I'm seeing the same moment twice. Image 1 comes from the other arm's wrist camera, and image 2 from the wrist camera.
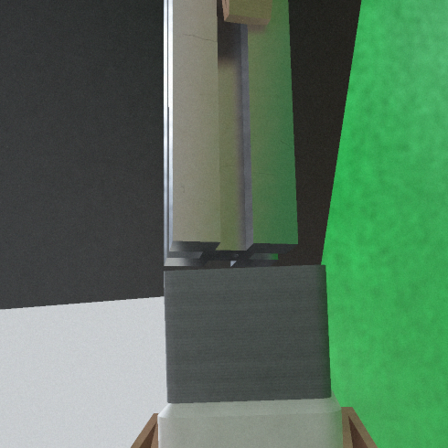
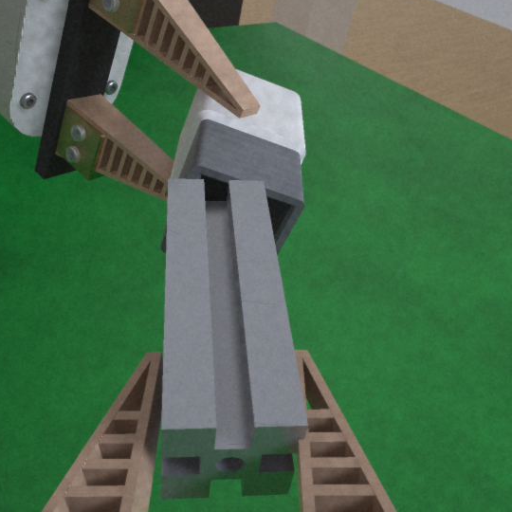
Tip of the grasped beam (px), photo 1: (226, 255)
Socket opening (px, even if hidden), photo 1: (249, 272)
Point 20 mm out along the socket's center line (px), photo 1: (245, 163)
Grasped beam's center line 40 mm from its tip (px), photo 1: (222, 44)
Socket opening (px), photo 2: (230, 227)
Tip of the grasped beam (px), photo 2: (213, 216)
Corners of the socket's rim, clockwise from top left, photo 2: (201, 177), (291, 207), (255, 272), (172, 246)
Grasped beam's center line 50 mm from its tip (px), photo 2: (227, 420)
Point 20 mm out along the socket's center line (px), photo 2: (225, 288)
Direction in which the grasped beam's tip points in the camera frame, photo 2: [-0.08, -0.65, 0.76]
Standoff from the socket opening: 2.7 mm
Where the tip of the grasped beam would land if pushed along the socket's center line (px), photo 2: (214, 209)
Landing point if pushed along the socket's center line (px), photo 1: (226, 271)
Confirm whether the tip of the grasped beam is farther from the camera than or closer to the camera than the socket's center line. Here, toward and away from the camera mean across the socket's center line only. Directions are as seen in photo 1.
Closer
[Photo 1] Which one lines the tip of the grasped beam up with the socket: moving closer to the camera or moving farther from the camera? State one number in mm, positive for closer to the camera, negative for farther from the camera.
-4.7
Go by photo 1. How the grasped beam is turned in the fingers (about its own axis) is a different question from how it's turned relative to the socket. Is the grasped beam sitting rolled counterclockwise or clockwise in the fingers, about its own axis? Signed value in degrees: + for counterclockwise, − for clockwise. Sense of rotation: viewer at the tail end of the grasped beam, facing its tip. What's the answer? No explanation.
-7
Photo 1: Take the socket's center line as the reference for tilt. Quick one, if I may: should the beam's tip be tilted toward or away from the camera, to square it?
Away
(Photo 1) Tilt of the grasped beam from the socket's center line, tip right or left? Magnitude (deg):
Left, 1 degree
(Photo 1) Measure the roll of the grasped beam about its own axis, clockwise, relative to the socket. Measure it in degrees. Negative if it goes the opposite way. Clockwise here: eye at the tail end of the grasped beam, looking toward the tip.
-16
